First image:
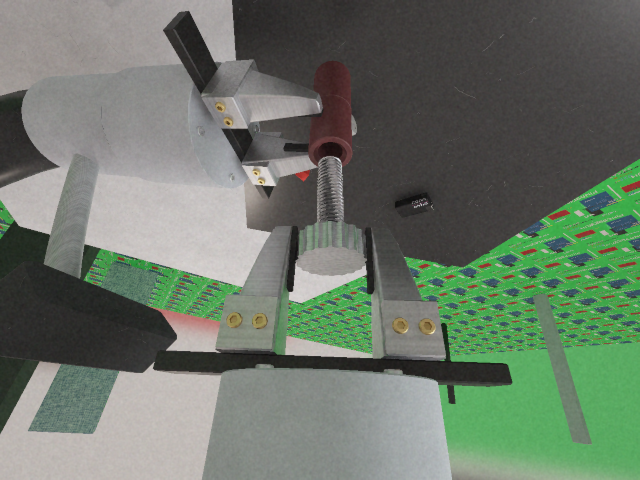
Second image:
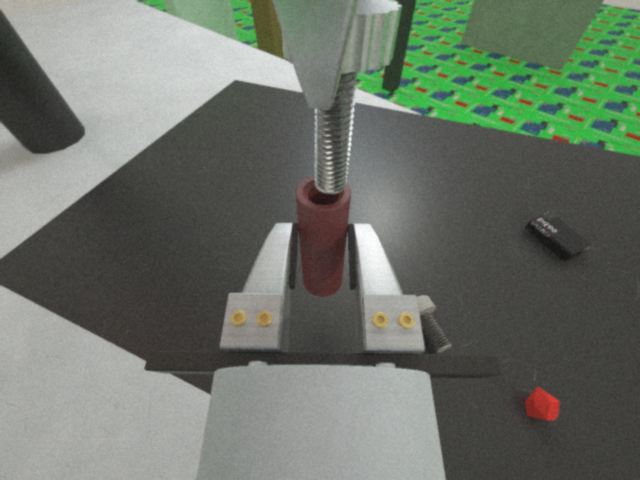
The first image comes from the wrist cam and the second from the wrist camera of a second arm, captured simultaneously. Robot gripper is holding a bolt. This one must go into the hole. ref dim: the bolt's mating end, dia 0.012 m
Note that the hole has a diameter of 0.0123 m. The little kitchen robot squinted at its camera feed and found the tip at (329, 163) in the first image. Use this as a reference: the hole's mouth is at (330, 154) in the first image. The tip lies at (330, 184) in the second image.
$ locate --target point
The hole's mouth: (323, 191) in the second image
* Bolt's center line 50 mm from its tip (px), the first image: (331, 256)
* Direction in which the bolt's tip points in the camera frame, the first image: [0.01, -0.88, 0.48]
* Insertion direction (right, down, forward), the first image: [0.04, -0.87, 0.49]
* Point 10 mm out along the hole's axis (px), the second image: (323, 169)
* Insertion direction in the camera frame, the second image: [0.00, 0.66, 0.75]
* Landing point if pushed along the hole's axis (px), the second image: (330, 191)
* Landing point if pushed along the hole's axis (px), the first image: (329, 158)
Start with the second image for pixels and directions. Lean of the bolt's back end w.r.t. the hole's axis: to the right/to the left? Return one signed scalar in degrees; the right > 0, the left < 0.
1
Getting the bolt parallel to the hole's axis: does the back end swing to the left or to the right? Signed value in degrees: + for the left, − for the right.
1
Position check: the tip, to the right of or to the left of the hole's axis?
Right
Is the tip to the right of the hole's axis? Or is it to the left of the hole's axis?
Right
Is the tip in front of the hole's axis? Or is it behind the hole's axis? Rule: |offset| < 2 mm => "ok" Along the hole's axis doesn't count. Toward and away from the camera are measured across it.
ok
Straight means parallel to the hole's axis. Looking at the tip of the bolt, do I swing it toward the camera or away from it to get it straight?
Away
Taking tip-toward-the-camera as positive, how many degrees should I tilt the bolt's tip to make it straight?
-2 degrees
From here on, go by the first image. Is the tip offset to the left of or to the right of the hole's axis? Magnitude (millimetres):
0 mm
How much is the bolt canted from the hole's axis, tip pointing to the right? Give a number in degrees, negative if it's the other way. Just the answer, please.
-2
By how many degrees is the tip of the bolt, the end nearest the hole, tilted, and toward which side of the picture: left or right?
2° to the left
